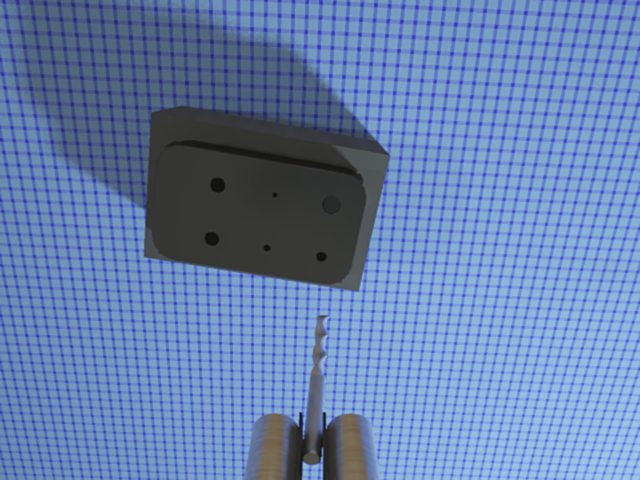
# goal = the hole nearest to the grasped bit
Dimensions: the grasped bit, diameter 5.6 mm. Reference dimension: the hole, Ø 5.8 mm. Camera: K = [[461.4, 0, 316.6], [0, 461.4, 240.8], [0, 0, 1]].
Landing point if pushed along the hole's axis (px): (321, 263)
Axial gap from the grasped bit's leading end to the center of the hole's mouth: 60 mm
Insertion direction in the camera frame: [0.00, -0.34, 0.94]
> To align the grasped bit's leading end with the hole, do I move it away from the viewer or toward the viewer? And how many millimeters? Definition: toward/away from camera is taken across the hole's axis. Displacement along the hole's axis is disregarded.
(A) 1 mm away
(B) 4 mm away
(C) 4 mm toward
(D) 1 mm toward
C
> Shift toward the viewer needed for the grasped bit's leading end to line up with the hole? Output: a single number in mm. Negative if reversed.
4
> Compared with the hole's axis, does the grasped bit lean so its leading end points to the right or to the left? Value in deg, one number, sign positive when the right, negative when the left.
3
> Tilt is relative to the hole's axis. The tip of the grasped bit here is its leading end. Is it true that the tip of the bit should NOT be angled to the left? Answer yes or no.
no
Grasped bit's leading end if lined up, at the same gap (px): (322, 309)
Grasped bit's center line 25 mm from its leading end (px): (319, 351)
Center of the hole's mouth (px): (321, 257)
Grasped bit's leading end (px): (322, 317)
